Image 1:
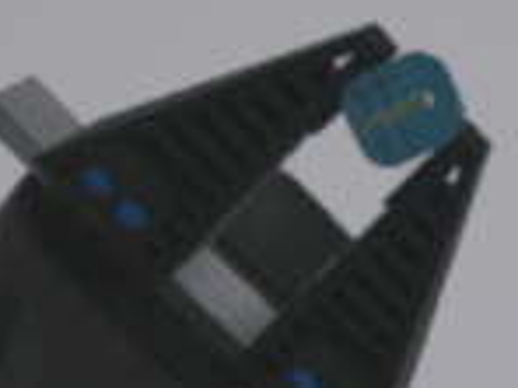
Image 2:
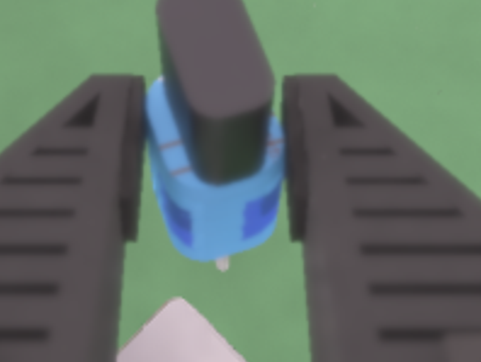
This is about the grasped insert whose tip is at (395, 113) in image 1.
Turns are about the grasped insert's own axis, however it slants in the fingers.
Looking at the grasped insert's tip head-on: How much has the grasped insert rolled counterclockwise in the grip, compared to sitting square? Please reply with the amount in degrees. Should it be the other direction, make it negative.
-18.5
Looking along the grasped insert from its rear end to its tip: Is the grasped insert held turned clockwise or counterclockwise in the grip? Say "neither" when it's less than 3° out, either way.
Counterclockwise
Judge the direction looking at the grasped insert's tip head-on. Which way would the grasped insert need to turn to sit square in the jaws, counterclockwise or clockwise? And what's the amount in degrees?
Counterclockwise, 18.5°
